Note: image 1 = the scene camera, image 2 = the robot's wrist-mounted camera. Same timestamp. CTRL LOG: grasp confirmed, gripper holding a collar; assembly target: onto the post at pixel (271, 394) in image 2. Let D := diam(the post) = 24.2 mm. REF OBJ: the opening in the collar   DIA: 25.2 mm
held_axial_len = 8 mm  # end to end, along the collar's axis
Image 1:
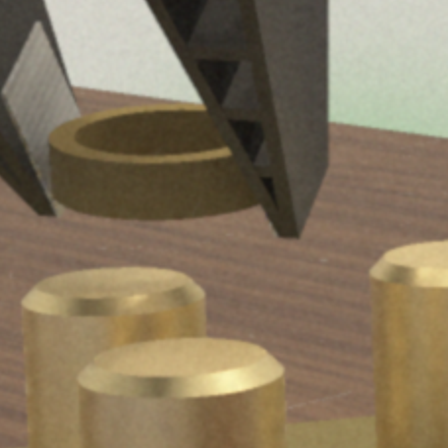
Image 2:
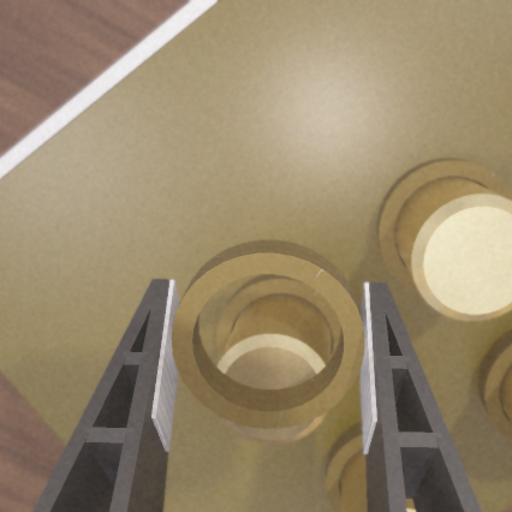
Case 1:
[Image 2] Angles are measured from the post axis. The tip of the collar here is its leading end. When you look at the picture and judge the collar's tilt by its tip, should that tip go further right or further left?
The tip should go further right.
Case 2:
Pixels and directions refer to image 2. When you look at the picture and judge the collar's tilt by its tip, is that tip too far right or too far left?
The tip is too far left.
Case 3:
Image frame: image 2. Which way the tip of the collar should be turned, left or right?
It should be turned to the right.
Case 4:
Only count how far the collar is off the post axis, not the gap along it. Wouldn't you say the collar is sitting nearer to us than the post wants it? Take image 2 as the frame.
Yes
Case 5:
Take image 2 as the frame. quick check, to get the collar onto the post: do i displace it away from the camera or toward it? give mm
away from the camera, 17.0 mm
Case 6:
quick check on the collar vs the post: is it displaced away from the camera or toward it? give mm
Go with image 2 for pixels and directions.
toward the camera, 17.0 mm
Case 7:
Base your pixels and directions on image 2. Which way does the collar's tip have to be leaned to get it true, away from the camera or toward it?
Away
